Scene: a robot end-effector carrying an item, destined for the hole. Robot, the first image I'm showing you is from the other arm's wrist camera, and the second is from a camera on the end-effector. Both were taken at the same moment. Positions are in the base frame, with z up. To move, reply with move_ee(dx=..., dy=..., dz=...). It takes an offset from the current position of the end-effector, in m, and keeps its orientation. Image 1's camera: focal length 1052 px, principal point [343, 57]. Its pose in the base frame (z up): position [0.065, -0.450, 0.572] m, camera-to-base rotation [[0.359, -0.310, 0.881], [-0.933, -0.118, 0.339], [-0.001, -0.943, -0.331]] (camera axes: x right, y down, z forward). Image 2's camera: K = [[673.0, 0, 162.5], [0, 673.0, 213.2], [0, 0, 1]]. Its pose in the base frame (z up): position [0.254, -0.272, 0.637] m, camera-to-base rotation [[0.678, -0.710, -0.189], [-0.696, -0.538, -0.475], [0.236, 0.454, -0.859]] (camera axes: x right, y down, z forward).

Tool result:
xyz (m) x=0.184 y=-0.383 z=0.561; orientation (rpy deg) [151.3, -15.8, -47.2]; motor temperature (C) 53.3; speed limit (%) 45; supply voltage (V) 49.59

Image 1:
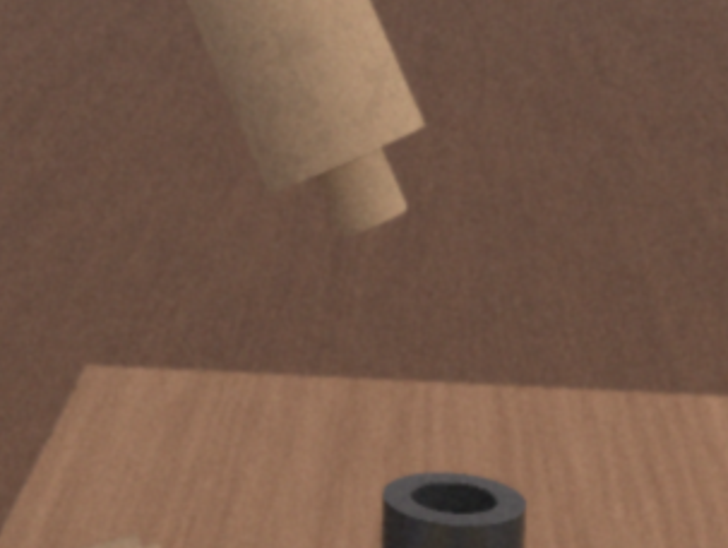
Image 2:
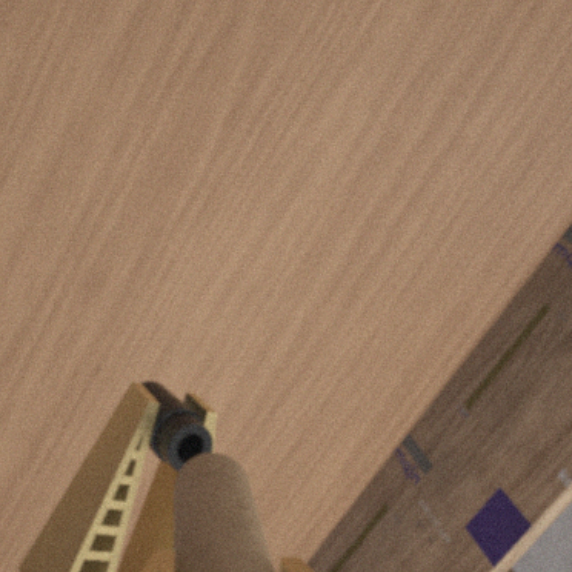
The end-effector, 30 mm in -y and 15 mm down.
move_ee(dx=0.000, dy=-0.030, dz=-0.015)
